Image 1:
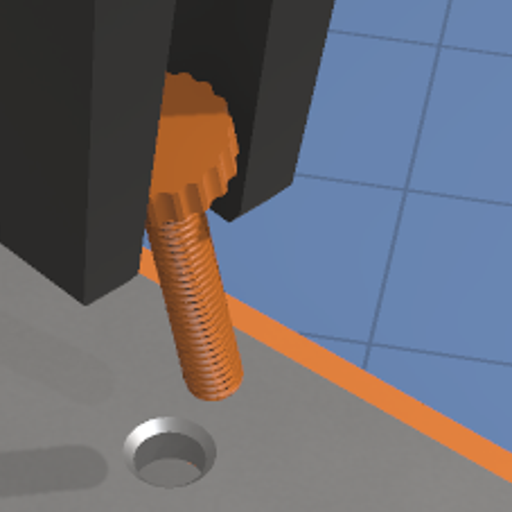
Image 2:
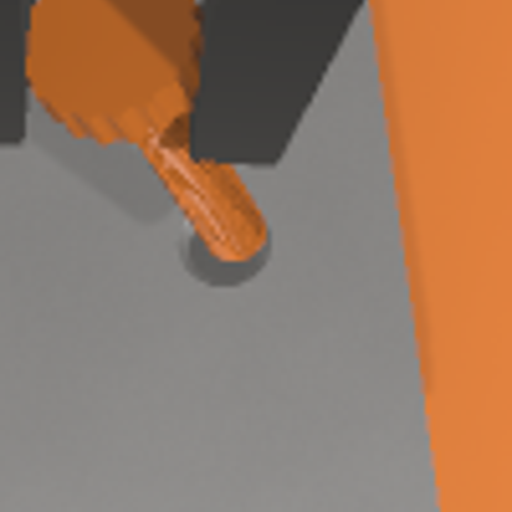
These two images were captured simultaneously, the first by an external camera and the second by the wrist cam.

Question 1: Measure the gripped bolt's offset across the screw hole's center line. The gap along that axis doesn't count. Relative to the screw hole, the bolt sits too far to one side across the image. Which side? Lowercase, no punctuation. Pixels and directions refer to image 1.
right

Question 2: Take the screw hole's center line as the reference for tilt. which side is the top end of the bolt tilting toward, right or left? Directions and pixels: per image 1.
left

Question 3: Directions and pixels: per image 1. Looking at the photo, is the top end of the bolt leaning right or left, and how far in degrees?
Left, 8°

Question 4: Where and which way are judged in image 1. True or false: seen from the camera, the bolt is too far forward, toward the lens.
True

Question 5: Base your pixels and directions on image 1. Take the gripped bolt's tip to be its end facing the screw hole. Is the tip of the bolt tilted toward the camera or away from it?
away

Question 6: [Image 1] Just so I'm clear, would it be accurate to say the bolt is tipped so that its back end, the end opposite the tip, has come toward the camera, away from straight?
Yes

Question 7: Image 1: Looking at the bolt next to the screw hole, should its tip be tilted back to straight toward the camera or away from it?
Its tip should be tilted back toward the camera.
